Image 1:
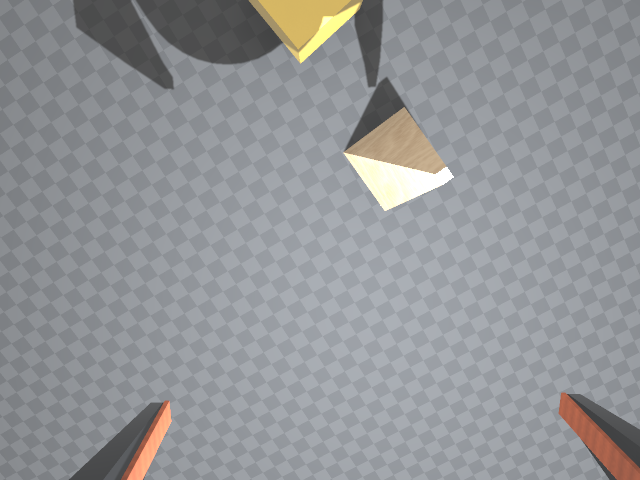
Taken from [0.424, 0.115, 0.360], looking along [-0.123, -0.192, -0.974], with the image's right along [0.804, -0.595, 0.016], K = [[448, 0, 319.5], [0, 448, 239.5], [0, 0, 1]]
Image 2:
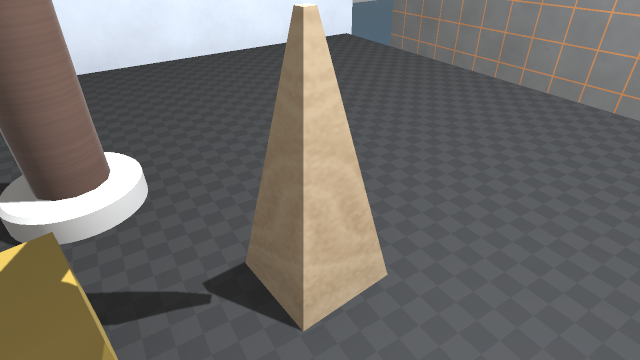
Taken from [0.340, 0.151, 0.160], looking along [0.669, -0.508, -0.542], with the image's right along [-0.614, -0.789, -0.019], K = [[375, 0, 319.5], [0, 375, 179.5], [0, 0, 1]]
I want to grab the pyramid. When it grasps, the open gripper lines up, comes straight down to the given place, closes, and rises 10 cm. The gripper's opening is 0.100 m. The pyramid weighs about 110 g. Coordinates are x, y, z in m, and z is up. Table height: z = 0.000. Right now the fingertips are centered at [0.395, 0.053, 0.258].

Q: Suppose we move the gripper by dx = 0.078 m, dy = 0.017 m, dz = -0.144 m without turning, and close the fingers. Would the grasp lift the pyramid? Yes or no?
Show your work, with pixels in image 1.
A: Open fingertips: [342, 151] and [526, 148]
Their height above the table: 0.114 m
Way in: clear.
The fingers overlap it by 0.009 m from their tips.
They meet a corner or a slope.
That's too steep for friction to hold.
Answer: No
